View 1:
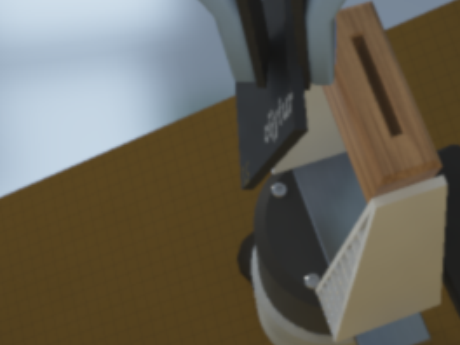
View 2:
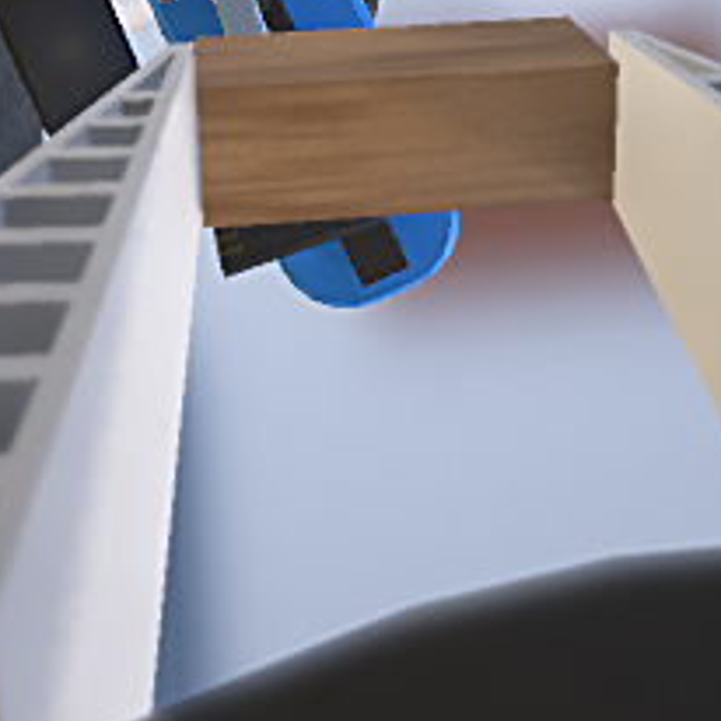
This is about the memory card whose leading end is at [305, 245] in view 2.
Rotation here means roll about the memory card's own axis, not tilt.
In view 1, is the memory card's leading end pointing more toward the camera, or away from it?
Away
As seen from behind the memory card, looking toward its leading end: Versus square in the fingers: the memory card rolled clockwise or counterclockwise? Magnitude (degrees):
Counterclockwise, 8.6 degrees
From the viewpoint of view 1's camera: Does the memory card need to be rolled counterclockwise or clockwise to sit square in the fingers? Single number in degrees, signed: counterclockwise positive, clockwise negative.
-8.6
